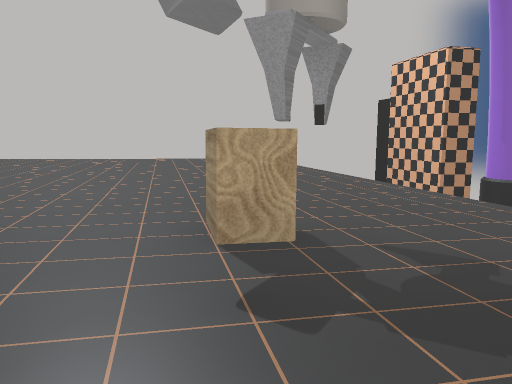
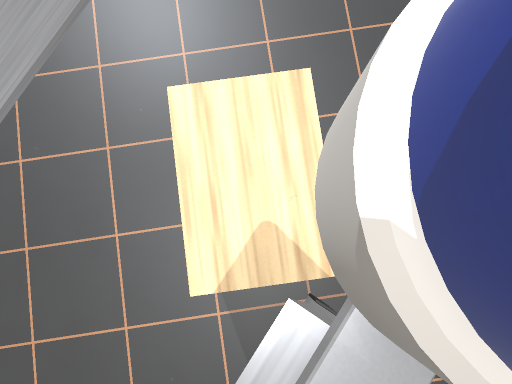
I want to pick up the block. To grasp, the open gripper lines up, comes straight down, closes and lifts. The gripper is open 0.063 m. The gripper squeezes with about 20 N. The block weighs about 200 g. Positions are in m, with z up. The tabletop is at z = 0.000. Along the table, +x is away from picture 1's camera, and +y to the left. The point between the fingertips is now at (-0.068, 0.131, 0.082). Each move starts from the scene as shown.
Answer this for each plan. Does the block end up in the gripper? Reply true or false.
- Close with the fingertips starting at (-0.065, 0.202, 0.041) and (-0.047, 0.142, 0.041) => true
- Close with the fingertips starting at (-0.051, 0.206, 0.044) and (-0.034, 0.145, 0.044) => true
